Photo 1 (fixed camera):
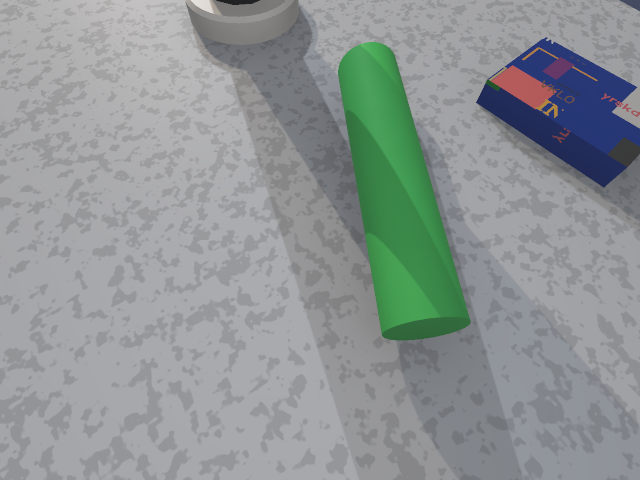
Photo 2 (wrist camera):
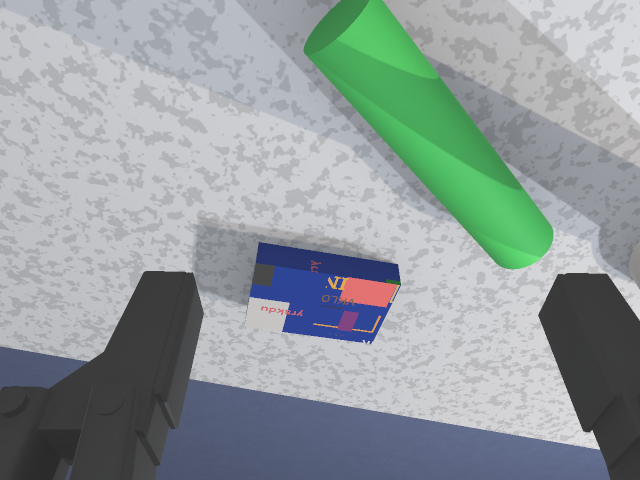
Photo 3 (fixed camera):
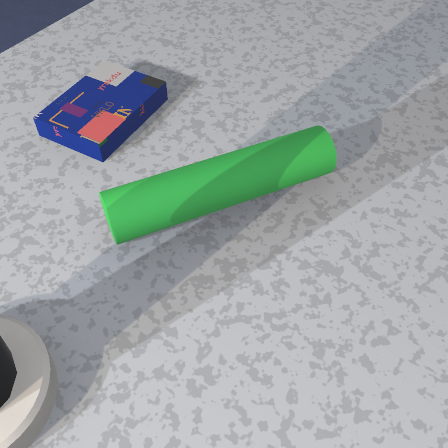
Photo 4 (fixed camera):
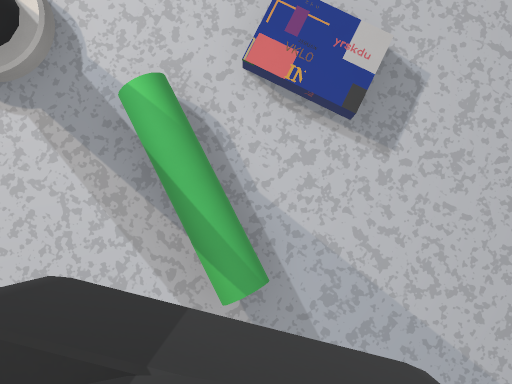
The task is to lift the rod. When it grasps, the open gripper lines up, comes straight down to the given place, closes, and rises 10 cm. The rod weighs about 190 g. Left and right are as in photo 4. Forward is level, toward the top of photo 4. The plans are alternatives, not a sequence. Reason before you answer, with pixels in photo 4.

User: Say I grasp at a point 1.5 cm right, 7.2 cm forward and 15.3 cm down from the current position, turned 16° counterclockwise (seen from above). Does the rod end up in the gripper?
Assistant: Open fingertips: [211, 195] and [307, 191]
Their height above the table: 1.9 cm
Way in: a finger hits the rod at [197, 202].
Answer: No

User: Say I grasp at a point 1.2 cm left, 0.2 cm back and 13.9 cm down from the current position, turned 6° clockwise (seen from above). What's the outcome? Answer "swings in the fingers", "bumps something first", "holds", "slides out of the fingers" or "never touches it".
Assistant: Open fingertips: [174, 278] and [269, 314]
Their height above the table: 3.3 cm
Way in: clear.
The fingers overlap it by 0.6 cm from their tips.
They meet a corner or a slope.
That's too steep for friction to hold.
Answer: slides out of the fingers
